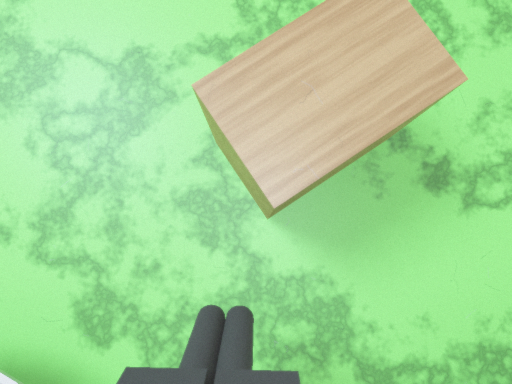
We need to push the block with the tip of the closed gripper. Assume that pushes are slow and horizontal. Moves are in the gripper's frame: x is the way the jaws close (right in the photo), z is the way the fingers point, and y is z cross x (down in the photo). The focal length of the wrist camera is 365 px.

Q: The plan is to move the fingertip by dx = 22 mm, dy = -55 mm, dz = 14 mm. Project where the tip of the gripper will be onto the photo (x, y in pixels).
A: [291, 174]

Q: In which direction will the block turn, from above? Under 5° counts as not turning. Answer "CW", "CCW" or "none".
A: none

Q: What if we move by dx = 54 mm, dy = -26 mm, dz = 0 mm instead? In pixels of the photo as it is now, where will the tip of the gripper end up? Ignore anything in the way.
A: [386, 266]

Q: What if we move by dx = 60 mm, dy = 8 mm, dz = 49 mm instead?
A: [360, 301]
